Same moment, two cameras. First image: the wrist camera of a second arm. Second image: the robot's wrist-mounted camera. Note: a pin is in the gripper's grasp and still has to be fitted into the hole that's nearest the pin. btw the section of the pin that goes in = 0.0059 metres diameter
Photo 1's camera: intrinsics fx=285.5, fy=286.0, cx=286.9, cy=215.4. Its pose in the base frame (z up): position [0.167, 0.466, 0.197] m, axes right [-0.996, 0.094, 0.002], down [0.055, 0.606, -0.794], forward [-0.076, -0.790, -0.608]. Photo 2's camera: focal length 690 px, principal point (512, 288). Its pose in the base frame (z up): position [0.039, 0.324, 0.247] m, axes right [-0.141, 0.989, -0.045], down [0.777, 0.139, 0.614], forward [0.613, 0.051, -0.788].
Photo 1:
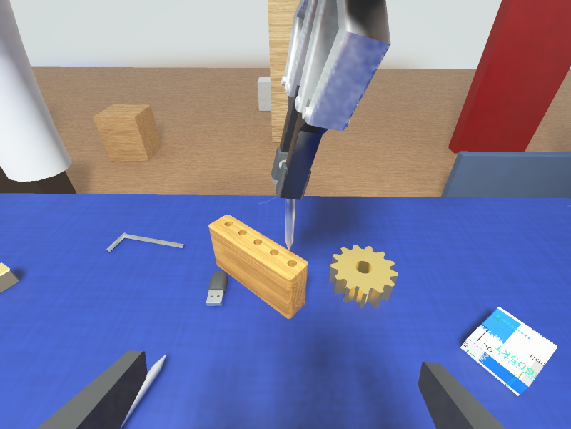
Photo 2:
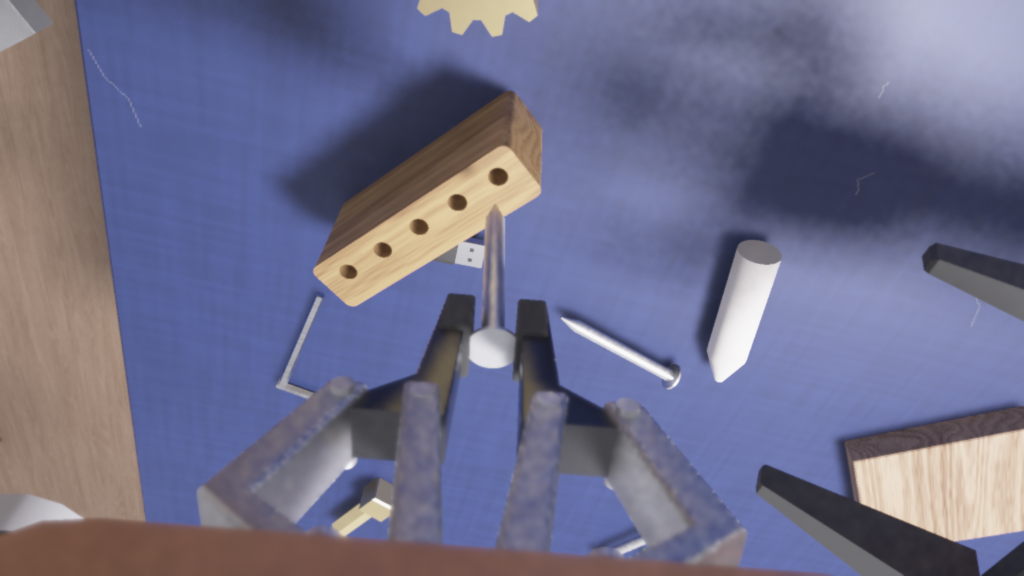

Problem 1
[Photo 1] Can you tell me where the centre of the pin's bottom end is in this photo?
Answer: (289, 249)
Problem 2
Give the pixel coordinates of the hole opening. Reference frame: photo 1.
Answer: (292, 263)
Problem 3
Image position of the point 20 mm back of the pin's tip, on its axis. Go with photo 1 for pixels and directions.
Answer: (289, 227)
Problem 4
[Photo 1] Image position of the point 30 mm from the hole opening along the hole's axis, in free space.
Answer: (292, 231)
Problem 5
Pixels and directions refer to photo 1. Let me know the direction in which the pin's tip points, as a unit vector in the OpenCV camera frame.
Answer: [-0.01, 0.76, 0.65]
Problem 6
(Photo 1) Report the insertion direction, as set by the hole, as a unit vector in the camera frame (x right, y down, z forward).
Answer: [0.00, 0.79, 0.61]
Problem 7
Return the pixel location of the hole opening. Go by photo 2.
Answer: (498, 176)
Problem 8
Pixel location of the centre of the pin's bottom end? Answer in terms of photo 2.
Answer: (495, 205)
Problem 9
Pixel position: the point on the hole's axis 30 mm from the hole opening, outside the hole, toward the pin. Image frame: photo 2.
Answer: (491, 226)
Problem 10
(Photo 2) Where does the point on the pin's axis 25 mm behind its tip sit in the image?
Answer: (494, 250)
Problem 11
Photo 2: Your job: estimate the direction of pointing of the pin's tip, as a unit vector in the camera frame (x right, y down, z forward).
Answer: [-0.01, -0.62, 0.79]
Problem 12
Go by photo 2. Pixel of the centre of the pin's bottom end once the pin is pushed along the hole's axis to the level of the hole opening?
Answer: (498, 182)
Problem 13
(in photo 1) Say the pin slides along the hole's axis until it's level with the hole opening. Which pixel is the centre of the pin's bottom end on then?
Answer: (289, 263)
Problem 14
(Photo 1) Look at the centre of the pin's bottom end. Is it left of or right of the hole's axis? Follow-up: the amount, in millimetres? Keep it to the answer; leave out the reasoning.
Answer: 2.1 mm left
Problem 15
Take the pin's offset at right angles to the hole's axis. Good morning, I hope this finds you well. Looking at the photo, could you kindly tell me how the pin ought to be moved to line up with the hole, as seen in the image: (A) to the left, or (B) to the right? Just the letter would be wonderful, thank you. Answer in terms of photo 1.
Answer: B
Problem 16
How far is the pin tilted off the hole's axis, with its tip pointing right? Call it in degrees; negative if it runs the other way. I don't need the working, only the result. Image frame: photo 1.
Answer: -1
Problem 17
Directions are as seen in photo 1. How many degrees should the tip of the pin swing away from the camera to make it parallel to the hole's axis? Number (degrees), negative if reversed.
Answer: -3
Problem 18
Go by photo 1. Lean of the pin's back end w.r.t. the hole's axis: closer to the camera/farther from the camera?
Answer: closer
